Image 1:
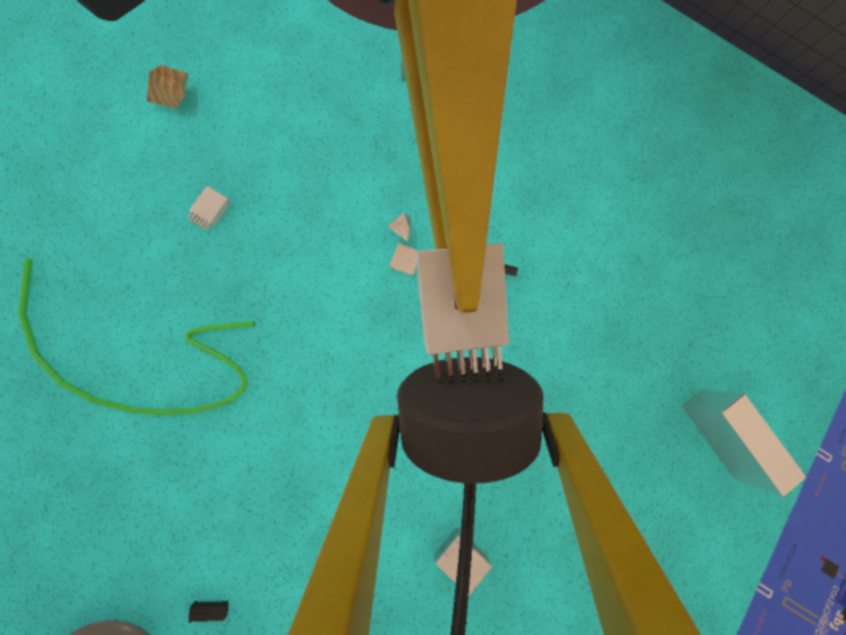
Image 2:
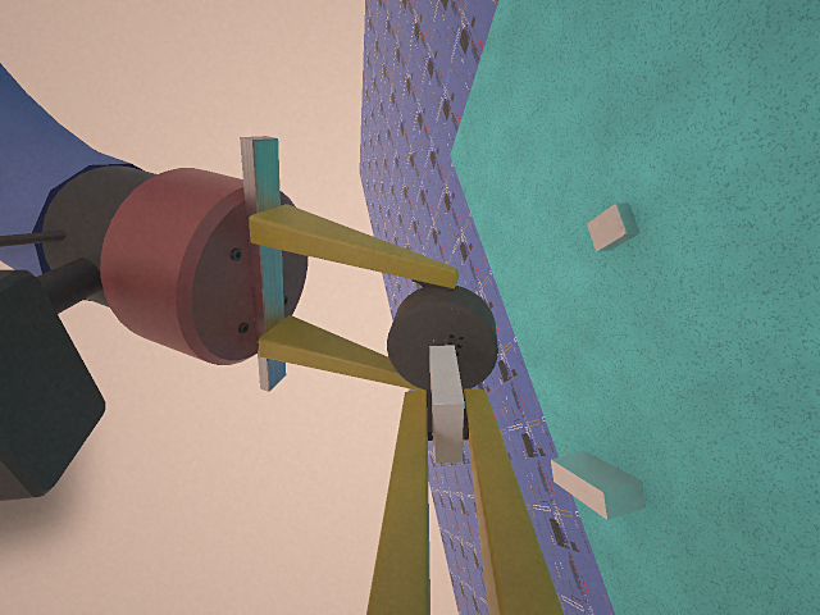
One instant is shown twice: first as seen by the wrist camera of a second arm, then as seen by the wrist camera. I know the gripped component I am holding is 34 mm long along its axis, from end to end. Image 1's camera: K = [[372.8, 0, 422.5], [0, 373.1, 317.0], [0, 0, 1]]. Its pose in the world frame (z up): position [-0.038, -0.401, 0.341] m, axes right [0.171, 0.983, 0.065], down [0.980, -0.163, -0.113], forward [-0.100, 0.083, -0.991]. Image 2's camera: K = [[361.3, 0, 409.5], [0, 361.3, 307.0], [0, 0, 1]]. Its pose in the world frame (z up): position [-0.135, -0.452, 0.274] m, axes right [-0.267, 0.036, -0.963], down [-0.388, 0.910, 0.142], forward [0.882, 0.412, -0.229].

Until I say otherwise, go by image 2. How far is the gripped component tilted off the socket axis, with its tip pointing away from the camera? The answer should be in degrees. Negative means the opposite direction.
2
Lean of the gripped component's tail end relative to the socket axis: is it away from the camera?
no
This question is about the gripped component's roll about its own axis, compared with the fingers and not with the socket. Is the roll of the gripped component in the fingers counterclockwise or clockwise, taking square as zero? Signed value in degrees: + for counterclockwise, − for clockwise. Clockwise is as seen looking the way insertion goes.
0
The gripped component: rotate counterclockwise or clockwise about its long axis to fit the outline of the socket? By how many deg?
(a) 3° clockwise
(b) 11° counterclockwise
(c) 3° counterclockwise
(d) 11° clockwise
d
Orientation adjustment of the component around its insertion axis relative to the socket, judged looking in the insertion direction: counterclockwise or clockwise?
clockwise
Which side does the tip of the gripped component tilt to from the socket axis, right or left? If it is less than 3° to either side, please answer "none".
left
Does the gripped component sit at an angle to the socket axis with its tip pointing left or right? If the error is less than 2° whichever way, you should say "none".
left
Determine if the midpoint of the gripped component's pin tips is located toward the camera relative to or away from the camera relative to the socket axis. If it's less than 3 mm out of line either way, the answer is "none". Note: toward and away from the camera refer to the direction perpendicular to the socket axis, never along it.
none
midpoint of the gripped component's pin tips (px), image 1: [467, 370]
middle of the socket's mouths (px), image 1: [470, 377]
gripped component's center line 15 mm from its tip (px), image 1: [463, 318]
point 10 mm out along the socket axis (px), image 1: [469, 346]
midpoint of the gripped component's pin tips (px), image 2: [440, 360]
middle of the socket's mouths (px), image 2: [451, 357]
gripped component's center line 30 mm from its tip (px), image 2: [447, 423]
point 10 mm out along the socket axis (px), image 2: [450, 374]
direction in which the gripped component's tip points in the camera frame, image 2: [0.01, -0.46, 0.89]
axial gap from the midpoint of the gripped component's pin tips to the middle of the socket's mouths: 0.0043 m
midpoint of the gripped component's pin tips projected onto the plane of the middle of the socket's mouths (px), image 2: [441, 353]
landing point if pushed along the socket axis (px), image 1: [468, 384]
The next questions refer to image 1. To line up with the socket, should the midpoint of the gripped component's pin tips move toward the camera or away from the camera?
away
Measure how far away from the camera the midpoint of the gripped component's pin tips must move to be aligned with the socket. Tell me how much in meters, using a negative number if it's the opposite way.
0.0039
